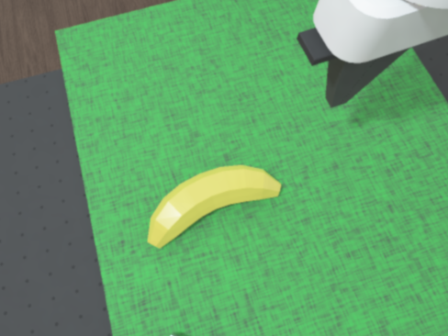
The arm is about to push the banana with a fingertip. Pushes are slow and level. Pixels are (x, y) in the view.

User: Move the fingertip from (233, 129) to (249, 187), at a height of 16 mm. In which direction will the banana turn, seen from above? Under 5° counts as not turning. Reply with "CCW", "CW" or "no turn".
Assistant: CW

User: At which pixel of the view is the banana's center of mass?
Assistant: (209, 196)

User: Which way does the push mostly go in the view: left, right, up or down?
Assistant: down
